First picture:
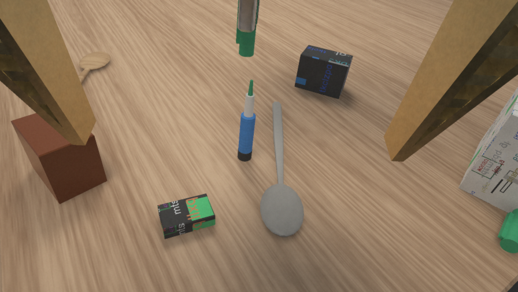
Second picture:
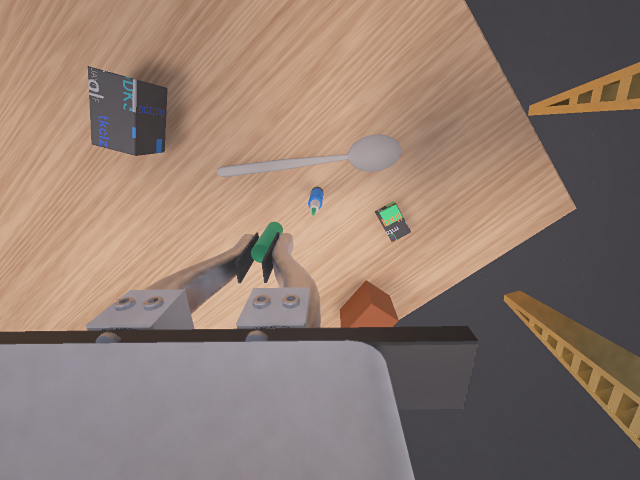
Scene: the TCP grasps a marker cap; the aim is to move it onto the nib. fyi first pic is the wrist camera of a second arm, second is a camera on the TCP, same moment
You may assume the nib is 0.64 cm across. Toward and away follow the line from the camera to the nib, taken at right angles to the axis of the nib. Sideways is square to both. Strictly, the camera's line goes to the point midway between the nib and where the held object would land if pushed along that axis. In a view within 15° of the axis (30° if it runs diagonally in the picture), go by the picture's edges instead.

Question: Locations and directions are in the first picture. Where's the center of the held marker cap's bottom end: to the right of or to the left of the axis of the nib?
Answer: left
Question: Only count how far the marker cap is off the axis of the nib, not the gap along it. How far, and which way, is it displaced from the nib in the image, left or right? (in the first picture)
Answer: 5.0 mm left
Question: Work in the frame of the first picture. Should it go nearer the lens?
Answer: Yes
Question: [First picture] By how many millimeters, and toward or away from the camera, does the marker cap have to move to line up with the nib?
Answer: 23.7 mm toward the camera.
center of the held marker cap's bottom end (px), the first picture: (246, 54)
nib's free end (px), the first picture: (251, 80)
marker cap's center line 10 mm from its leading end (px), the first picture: (247, 39)
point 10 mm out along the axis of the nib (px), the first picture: (253, 65)
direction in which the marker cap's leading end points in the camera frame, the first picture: [-0.10, 0.77, 0.63]
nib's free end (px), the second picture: (313, 214)
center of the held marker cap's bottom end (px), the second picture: (275, 229)
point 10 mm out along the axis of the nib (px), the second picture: (312, 218)
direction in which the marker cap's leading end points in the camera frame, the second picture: [0.02, -0.36, 0.93]
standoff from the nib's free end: 6.5 mm
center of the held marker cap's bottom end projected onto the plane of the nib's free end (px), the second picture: (276, 225)
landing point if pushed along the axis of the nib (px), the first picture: (245, 63)
